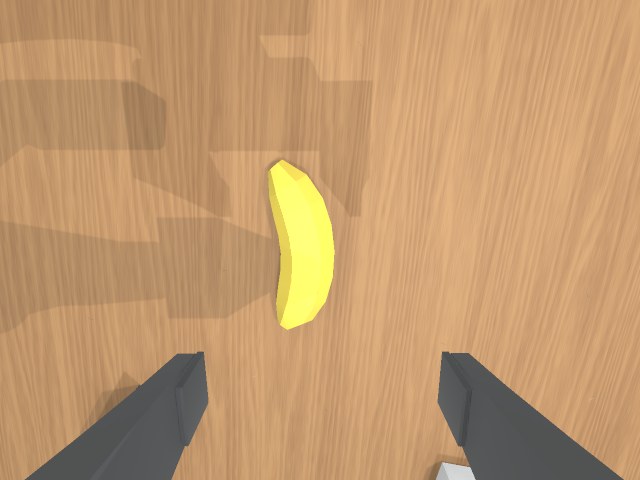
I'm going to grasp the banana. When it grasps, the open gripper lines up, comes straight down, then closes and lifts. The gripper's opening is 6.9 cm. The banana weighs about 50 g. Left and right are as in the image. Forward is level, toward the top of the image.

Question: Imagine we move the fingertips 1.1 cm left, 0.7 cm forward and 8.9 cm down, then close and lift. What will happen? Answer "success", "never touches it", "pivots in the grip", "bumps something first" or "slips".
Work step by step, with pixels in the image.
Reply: Open fingertips: [239, 263] and [366, 263]
Their height above the table: 3.1 cm
Way in: clear.
Between the pads: nothing. They close 0.3 cm short of it.
Answer: never touches it
